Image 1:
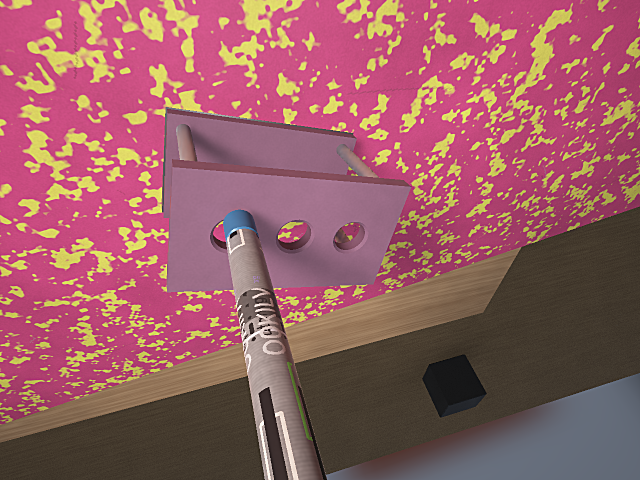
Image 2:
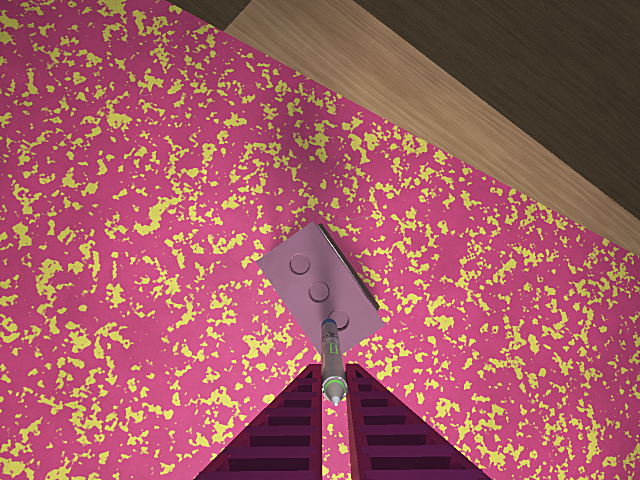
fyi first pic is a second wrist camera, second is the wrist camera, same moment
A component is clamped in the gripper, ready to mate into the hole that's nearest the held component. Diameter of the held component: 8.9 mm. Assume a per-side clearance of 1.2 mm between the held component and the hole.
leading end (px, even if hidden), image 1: (238, 221)
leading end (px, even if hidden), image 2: (329, 325)
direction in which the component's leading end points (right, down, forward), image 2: [0.00, -0.01, 1.00]
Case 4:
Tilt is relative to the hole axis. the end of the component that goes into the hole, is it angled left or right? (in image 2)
left
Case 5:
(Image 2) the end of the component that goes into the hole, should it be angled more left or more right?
right
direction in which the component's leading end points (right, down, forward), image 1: [-0.28, -0.57, 0.77]
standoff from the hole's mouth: 1.4 mm
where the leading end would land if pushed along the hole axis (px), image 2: (329, 325)
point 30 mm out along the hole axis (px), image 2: (338, 331)
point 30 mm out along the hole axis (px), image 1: (251, 304)
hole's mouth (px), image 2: (338, 320)
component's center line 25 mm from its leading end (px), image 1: (250, 276)
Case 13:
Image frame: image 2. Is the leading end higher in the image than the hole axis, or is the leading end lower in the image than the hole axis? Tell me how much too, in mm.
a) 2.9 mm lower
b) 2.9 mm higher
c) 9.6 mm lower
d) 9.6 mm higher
a
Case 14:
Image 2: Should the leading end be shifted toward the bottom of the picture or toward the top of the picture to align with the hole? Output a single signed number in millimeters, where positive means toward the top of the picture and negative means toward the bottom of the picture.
2.9
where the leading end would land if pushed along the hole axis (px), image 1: (237, 218)
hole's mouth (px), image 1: (232, 236)
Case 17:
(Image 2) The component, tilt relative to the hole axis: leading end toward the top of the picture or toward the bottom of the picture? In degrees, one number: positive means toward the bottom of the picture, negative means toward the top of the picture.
-1
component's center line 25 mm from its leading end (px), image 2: (330, 336)
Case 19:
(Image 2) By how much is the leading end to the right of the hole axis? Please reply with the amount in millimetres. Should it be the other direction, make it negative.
-5.4
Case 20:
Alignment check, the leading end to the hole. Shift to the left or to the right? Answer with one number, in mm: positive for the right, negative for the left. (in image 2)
5.4
